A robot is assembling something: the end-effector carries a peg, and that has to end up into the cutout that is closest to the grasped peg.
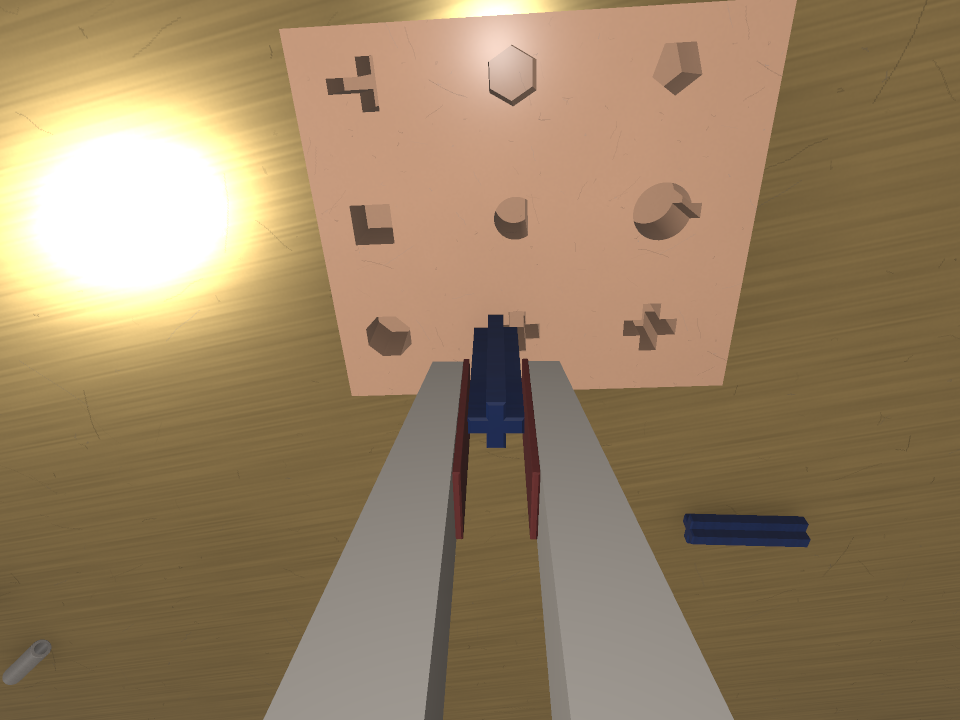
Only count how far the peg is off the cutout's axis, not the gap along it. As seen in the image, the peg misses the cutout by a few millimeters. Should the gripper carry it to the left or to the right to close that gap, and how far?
To the right, 5.7 mm
